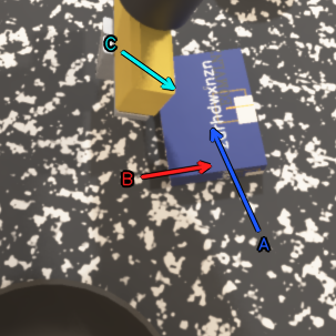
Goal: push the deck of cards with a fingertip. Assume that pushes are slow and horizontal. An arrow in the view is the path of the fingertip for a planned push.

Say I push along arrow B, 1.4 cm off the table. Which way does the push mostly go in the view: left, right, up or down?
right

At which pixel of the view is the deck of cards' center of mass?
(206, 115)

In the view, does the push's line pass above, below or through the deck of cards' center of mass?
Below it

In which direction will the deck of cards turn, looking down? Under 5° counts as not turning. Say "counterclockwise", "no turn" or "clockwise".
counterclockwise
